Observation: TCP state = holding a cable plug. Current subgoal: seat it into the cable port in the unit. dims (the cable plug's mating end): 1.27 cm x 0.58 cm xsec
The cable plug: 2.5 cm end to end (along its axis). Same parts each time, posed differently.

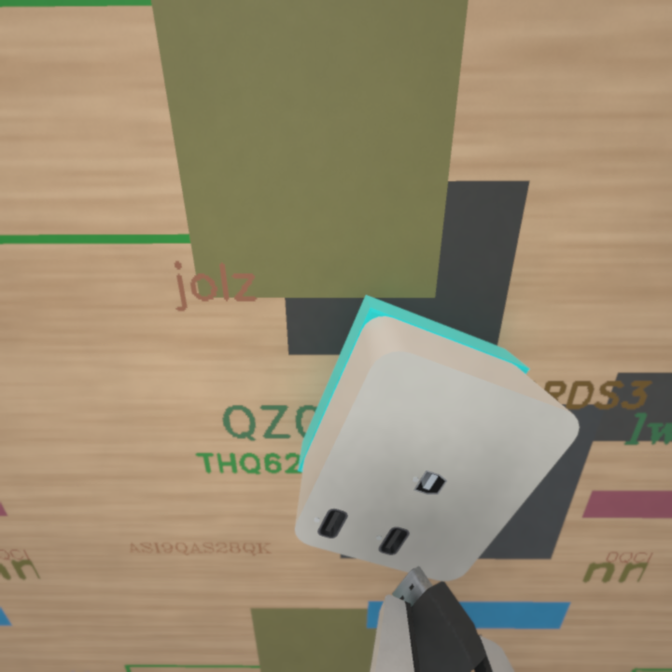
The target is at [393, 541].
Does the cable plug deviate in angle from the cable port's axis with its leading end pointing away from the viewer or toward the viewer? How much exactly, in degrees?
toward, 18.9 degrees
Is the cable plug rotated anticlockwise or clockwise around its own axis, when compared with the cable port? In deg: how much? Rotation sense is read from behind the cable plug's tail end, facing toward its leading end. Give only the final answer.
clockwise, 9.0 degrees
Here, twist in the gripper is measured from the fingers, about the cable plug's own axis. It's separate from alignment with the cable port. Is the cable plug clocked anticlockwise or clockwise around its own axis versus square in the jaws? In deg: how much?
clockwise, 15.0 degrees
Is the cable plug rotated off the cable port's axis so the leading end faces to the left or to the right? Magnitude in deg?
left, 26.7 degrees
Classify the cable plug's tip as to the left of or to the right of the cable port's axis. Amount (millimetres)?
right, 1.7 mm

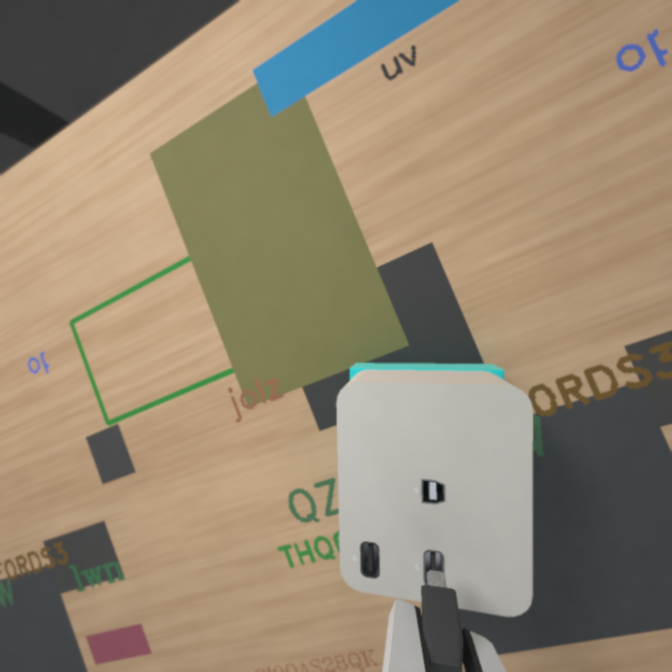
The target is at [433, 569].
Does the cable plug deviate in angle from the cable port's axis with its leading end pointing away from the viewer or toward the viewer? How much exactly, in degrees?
toward, 13.6 degrees
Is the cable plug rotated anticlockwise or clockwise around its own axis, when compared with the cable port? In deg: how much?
anticlockwise, 1.6 degrees
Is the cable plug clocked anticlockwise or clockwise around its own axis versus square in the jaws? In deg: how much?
anticlockwise, 23.4 degrees

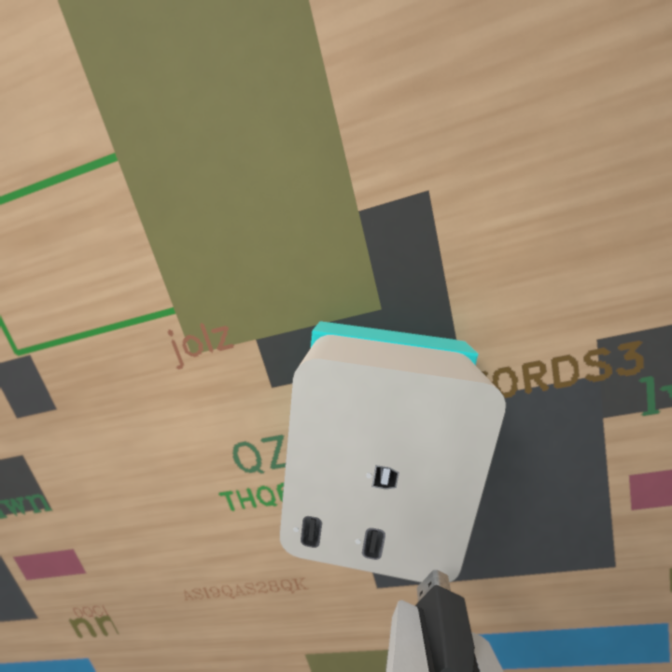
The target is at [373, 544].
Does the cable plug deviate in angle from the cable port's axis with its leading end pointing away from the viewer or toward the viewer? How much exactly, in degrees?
toward, 5.8 degrees
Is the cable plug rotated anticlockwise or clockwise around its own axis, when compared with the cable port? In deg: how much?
clockwise, 17.9 degrees
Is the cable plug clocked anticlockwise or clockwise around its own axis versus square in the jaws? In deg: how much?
clockwise, 6.8 degrees
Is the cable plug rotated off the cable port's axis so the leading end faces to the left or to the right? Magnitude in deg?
right, 2.9 degrees
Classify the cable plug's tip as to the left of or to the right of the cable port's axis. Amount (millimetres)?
right, 19.1 mm

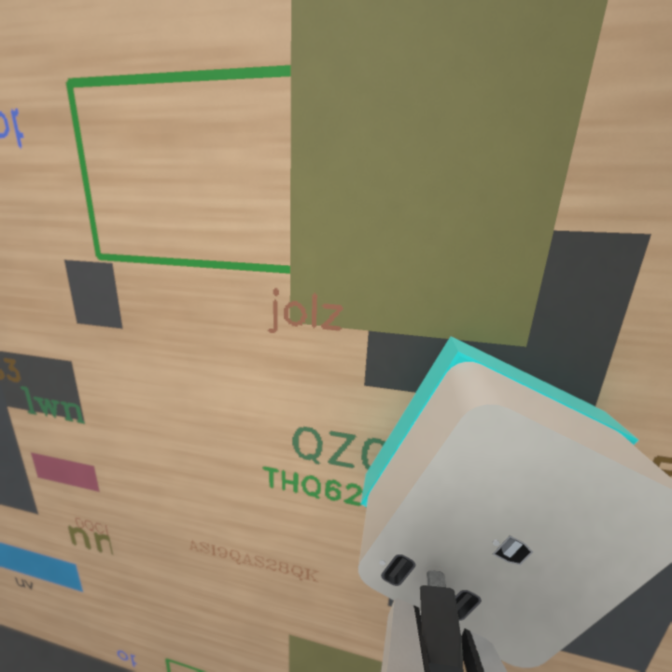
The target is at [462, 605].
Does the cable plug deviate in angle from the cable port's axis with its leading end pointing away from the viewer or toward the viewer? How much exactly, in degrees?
0.0 degrees
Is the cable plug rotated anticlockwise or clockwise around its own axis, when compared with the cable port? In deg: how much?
anticlockwise, 33.1 degrees
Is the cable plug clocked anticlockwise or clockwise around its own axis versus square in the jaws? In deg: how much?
anticlockwise, 26.5 degrees
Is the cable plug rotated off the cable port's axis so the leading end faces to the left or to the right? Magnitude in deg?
0.0 degrees
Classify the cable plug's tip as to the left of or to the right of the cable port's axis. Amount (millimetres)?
left, 7.4 mm

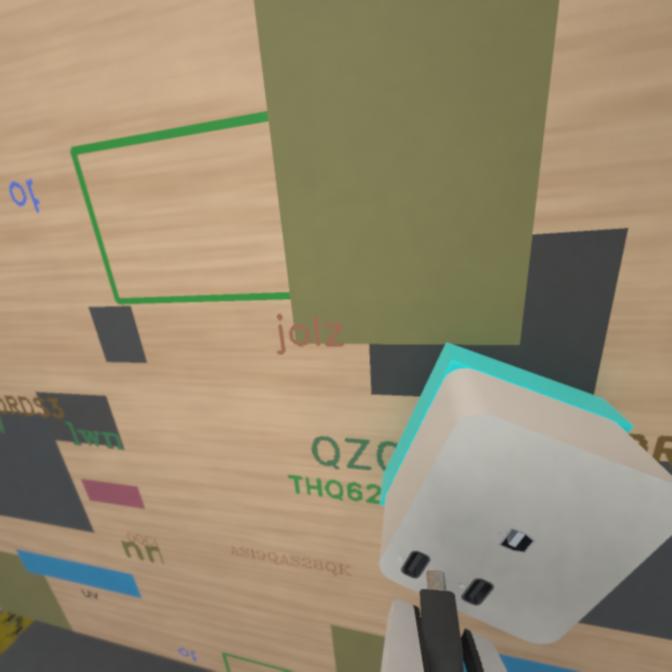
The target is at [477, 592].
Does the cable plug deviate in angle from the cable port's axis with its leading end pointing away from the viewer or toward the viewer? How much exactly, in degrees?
toward, 7.0 degrees
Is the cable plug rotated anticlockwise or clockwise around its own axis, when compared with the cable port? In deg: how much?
anticlockwise, 27.4 degrees
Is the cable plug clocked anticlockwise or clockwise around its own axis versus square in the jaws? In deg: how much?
anticlockwise, 27.2 degrees
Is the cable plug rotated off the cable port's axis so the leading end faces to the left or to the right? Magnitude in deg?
left, 1.0 degrees
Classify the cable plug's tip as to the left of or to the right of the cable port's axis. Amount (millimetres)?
left, 13.1 mm

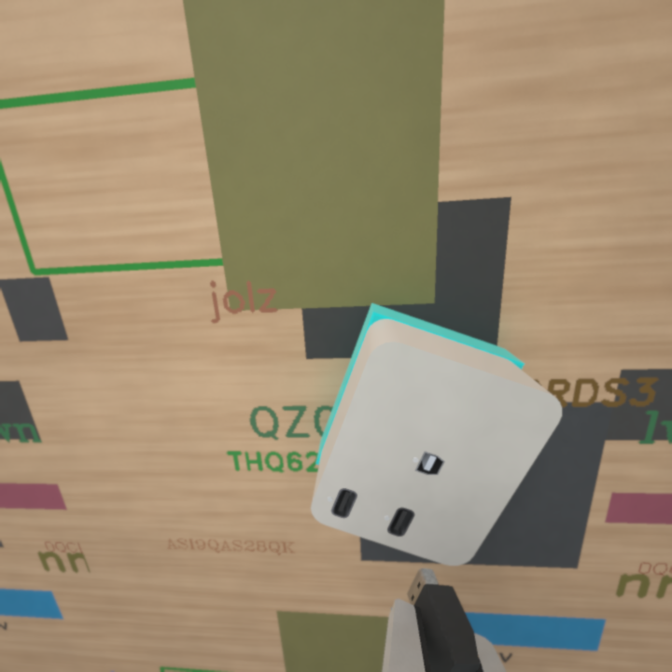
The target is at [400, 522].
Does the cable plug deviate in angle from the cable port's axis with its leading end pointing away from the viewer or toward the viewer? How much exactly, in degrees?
toward, 3.0 degrees
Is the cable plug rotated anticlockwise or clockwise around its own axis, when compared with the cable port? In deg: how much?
anticlockwise, 0.7 degrees
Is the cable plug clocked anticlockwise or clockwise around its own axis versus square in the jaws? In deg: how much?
anticlockwise, 0.9 degrees
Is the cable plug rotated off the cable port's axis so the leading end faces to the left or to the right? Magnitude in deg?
left, 12.3 degrees
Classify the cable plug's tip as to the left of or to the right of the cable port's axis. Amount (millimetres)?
right, 3.5 mm
